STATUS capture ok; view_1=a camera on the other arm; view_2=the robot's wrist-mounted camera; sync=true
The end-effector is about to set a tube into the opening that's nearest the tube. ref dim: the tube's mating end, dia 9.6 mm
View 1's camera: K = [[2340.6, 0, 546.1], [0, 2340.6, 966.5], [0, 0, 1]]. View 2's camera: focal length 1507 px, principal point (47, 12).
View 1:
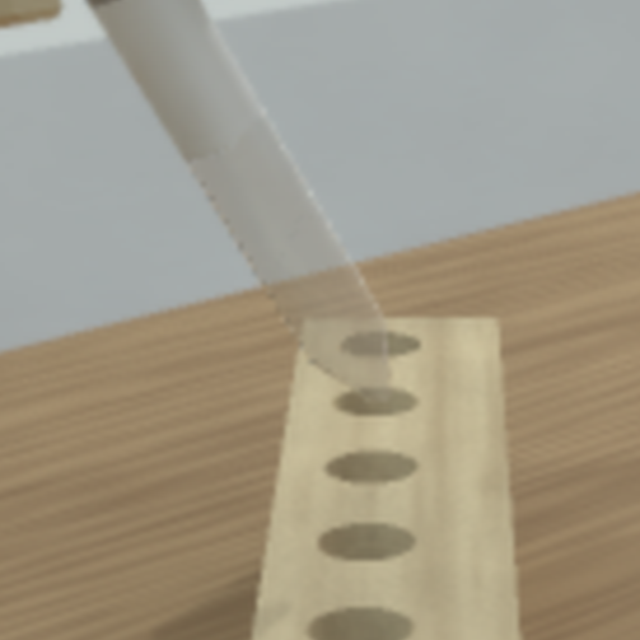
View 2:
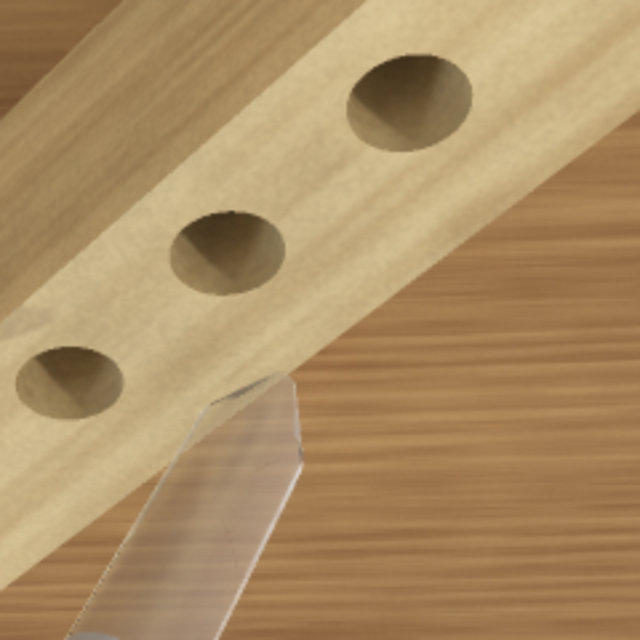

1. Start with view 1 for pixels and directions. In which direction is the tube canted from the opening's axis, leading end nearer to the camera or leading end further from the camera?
further
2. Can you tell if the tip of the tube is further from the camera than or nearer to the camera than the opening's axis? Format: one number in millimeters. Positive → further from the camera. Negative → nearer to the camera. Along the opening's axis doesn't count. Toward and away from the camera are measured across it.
2
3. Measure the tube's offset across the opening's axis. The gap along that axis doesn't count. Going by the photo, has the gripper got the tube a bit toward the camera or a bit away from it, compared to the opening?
A bit away from the camera, 2 mm.
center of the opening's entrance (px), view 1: (366, 541)
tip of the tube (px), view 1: (382, 397)
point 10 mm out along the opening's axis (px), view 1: (362, 458)
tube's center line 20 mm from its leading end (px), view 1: (293, 251)
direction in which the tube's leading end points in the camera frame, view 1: [0.42, 0.62, 0.66]
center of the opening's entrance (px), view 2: (227, 254)
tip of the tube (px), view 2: (282, 382)
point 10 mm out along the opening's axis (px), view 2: (239, 331)
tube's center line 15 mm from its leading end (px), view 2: (220, 495)
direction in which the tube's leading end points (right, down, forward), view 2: [0.46, -0.42, 0.79]
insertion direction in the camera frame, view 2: [-0.01, -0.58, 0.82]
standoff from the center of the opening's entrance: 16 mm
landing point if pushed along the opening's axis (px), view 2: (259, 253)
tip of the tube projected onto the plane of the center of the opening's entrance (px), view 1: (387, 534)
